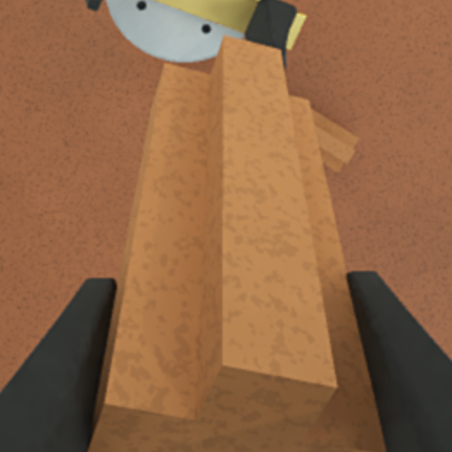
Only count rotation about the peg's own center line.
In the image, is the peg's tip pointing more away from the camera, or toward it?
away
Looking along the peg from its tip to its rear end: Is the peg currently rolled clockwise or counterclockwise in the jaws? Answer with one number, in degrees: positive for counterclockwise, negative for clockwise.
+18.3
